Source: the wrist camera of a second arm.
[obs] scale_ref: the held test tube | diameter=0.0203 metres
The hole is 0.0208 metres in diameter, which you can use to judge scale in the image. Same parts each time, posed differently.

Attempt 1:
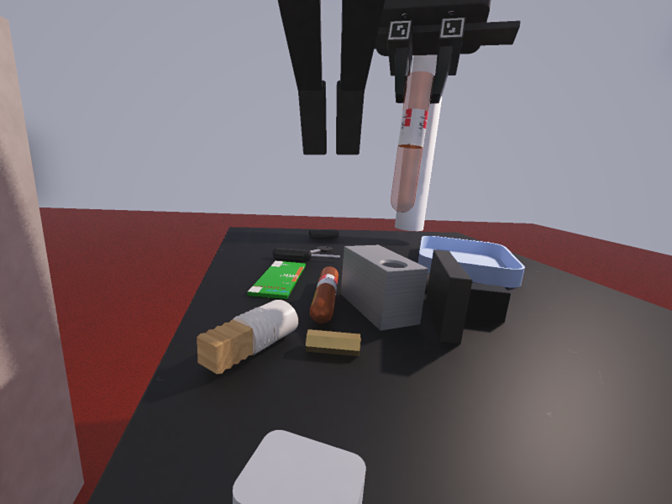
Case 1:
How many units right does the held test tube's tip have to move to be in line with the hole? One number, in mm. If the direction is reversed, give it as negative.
-1.1
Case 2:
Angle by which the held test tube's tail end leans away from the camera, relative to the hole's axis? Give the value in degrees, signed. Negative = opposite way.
4
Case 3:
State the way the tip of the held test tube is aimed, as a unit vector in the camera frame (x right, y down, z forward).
[-0.10, 0.98, 0.19]

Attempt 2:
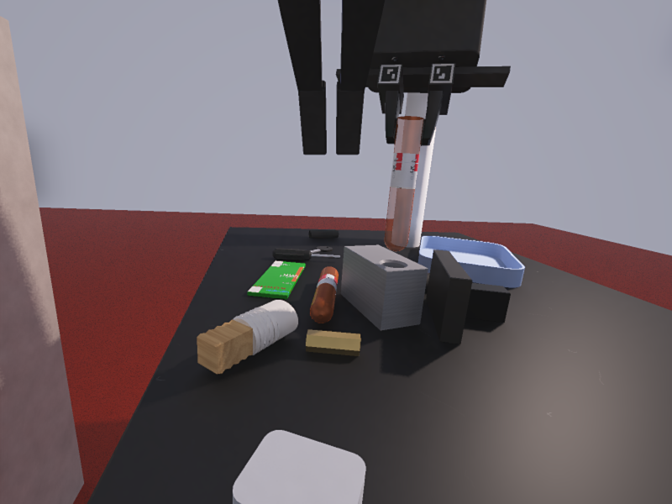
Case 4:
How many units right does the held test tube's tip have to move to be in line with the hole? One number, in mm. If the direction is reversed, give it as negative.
0.0
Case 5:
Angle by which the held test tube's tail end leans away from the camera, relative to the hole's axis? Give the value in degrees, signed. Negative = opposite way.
0
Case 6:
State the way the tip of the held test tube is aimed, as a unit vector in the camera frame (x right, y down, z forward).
[-0.06, 0.97, 0.25]

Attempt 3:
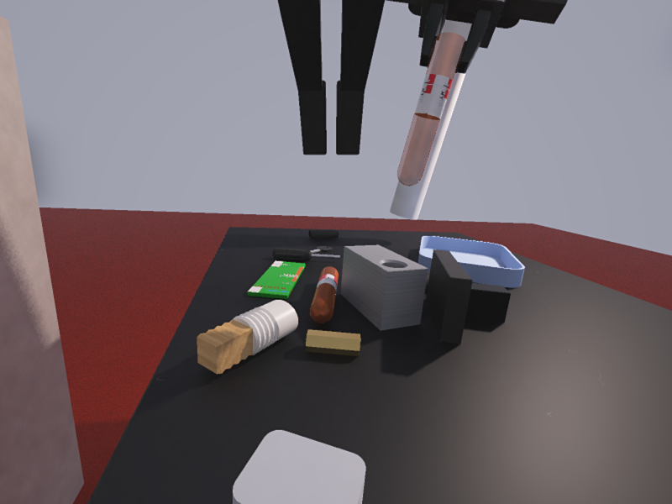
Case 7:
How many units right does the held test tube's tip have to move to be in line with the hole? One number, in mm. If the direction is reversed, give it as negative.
-2.8
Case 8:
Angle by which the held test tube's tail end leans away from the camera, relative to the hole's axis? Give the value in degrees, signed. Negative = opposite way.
-1
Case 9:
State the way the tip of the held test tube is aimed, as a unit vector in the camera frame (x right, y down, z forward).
[-0.23, 0.93, 0.29]

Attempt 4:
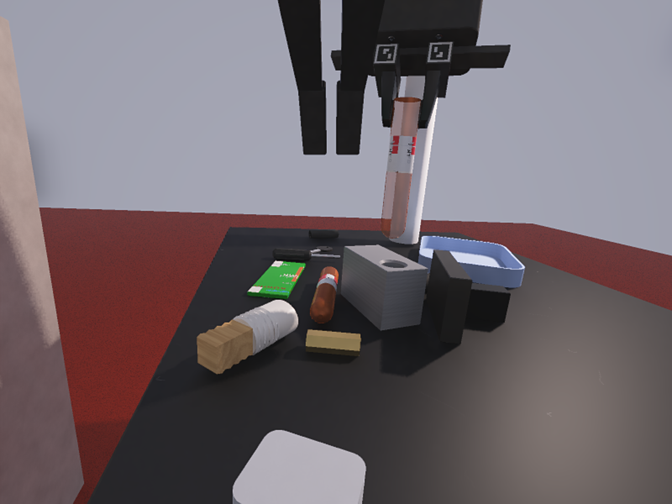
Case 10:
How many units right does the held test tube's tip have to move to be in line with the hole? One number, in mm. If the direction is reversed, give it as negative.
4.0
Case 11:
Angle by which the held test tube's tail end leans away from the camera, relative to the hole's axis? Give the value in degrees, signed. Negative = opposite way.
0
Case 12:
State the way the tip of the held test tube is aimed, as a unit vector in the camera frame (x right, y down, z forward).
[-0.06, 0.97, 0.25]

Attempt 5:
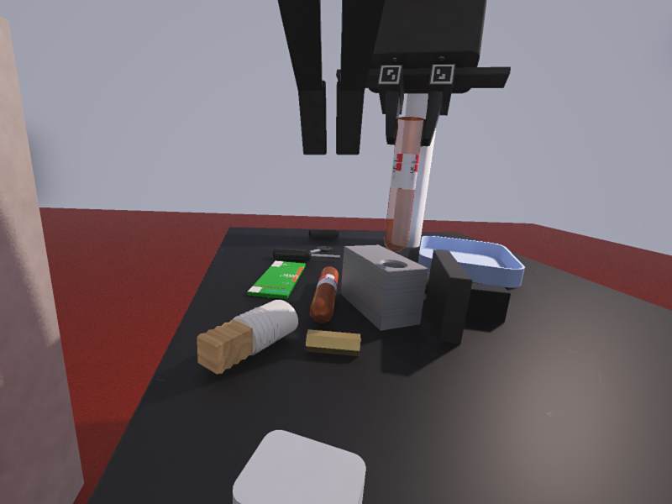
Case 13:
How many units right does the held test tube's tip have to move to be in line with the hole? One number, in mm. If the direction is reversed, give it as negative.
0.1
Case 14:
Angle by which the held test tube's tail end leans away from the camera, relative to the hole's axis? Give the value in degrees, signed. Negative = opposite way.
0
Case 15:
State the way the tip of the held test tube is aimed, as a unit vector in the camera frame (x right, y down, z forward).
[-0.07, 0.97, 0.25]

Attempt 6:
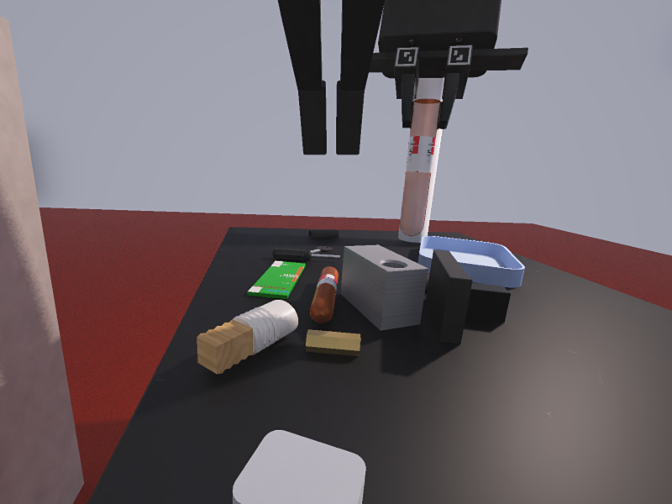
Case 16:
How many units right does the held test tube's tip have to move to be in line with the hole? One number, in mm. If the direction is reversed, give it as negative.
-11.5
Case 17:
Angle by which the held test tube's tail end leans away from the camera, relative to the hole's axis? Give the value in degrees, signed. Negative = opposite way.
0
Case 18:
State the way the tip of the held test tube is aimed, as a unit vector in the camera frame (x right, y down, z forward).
[-0.06, 0.97, 0.25]

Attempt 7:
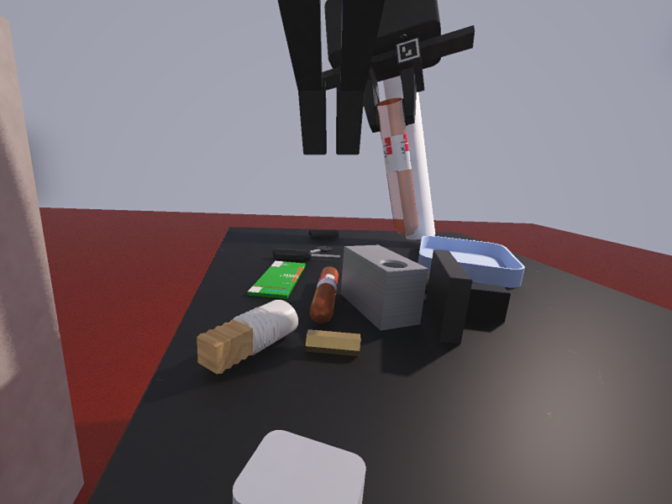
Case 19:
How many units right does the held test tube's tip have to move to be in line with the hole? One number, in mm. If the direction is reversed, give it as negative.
-9.0
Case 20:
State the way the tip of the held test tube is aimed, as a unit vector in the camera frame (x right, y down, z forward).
[0.18, 0.96, 0.20]

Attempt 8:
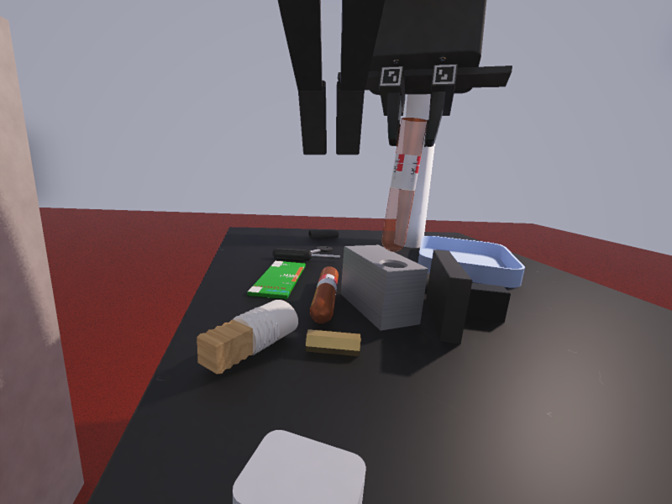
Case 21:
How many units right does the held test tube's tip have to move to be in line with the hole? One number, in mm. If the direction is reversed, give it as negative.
2.7
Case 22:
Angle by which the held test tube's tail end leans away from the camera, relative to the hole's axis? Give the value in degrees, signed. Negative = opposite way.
0
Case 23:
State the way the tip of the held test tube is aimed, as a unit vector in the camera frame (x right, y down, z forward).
[-0.11, 0.96, 0.27]
